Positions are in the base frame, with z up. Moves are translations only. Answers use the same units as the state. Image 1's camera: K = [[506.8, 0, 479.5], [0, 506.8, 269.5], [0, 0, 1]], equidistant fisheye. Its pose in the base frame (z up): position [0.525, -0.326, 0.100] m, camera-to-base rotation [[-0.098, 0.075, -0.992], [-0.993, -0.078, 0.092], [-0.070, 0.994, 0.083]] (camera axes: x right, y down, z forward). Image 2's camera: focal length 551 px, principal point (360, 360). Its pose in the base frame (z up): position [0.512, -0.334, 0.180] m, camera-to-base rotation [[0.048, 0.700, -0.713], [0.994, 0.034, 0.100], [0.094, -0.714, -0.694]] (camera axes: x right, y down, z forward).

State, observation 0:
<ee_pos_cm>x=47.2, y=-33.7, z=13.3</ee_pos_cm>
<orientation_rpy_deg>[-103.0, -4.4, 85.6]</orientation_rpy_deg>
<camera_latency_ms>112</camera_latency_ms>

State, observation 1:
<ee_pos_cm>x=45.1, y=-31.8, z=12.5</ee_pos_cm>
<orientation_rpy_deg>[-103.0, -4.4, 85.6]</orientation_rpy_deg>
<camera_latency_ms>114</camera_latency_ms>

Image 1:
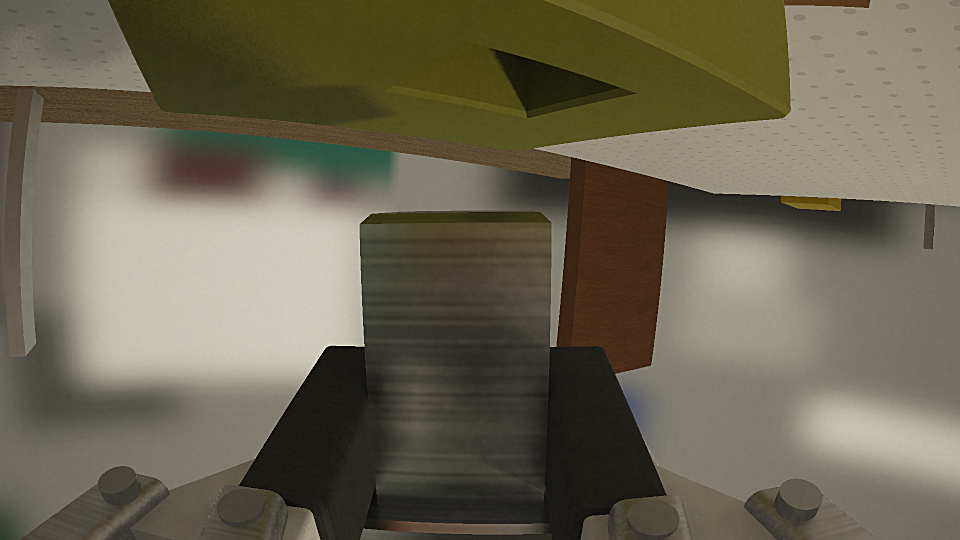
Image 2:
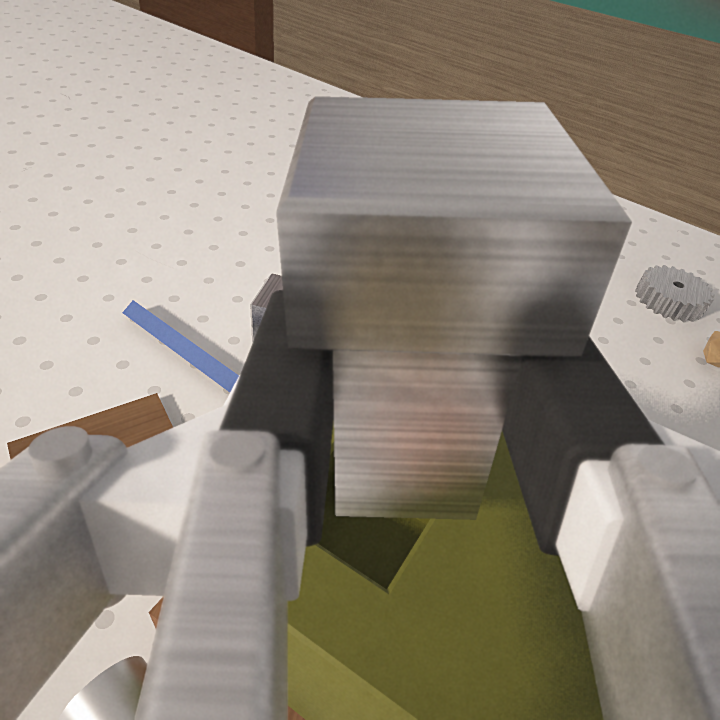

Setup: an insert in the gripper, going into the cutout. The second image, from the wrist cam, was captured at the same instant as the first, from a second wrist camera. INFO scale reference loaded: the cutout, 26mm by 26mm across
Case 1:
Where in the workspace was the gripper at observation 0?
x=47.2, y=-33.7, z=13.3
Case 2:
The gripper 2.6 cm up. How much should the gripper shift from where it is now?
x=0.0, y=0.0, z=2.6
